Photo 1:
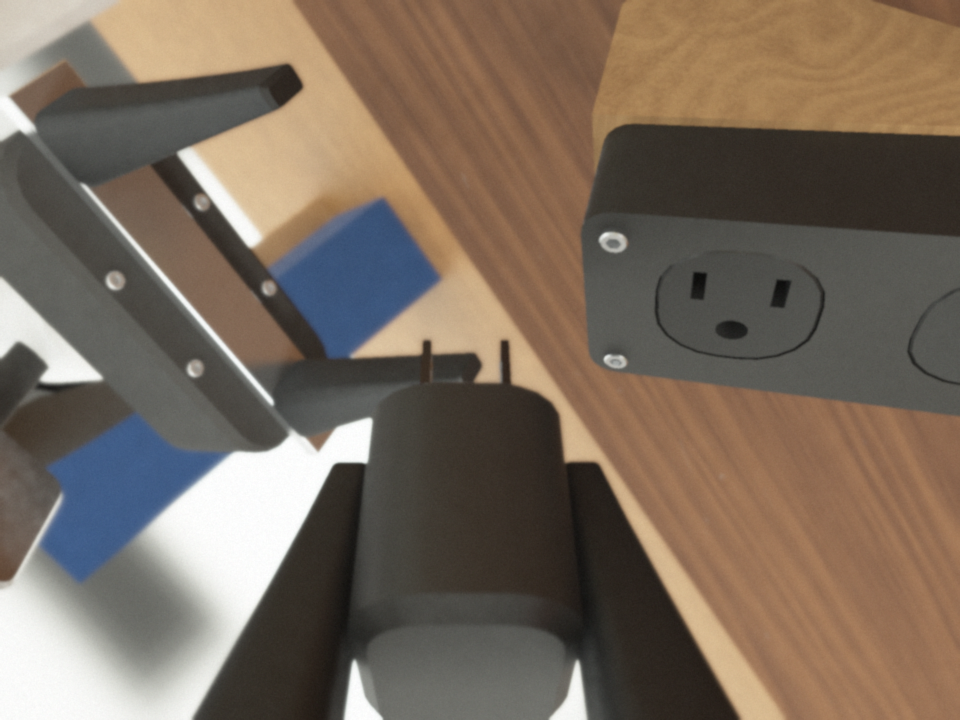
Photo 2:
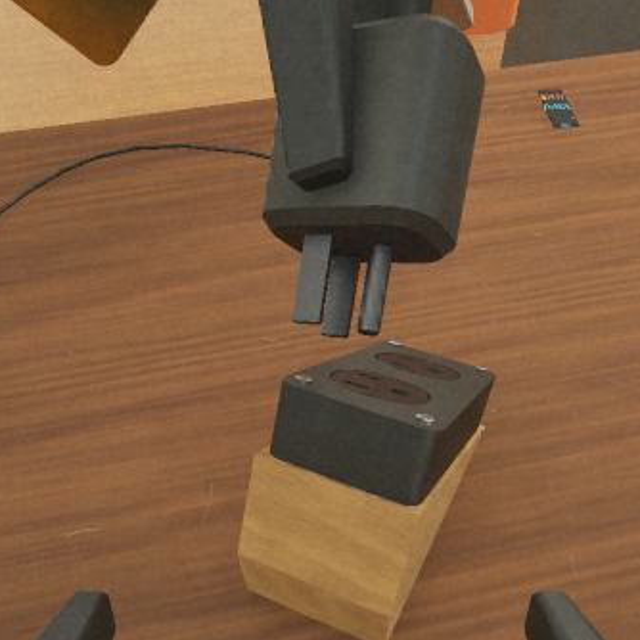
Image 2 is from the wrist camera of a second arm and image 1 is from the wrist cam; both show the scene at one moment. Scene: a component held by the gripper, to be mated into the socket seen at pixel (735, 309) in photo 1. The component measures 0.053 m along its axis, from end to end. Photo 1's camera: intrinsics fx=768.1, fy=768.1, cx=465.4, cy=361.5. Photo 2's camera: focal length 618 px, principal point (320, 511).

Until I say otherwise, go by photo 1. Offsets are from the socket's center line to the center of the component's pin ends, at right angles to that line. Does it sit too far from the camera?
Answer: Yes.
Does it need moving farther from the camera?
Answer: No.
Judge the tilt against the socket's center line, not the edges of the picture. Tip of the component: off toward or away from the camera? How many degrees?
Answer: Away, 12°
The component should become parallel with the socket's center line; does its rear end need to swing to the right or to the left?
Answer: left
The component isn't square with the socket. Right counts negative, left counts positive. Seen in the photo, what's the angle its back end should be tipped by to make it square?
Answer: 15°
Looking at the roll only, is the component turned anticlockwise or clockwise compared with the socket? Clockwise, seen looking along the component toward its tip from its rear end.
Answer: clockwise
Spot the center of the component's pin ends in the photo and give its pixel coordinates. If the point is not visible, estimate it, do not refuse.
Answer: (465, 372)
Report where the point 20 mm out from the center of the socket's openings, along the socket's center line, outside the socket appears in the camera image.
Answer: (724, 410)
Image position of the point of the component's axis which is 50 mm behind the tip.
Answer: (465, 661)
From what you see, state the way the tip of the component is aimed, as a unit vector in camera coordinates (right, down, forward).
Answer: [0.00, -0.72, 0.70]
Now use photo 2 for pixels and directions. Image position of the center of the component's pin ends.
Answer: (342, 332)
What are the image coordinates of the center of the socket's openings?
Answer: (380, 386)
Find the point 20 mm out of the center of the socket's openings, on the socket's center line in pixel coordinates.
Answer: (398, 314)
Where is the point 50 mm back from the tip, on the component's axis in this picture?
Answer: (383, 77)
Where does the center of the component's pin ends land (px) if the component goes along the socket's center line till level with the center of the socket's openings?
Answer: (323, 419)
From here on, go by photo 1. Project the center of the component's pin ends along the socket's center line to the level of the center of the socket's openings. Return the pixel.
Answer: (493, 285)
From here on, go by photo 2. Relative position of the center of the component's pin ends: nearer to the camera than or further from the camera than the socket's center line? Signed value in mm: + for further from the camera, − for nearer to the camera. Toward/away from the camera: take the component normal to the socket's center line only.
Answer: -41
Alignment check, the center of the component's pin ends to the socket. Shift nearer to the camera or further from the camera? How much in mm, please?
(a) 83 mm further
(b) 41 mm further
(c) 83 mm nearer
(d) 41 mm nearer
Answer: b
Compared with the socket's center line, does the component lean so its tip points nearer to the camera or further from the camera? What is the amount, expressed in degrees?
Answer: nearer, 19°
